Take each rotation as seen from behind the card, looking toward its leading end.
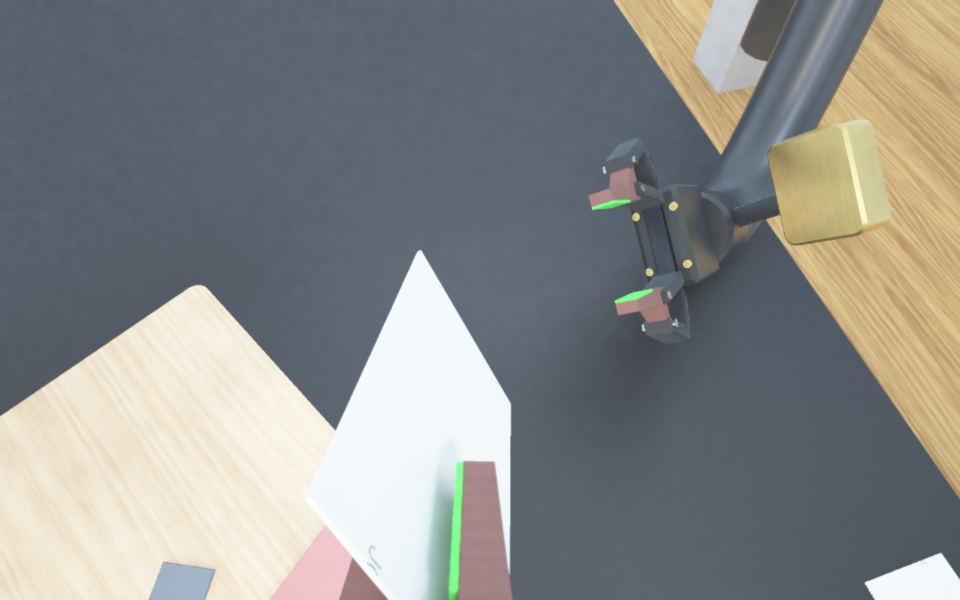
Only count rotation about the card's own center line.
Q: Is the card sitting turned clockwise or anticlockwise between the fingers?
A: anticlockwise
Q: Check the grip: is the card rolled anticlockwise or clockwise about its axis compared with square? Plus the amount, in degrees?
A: anticlockwise, 28°
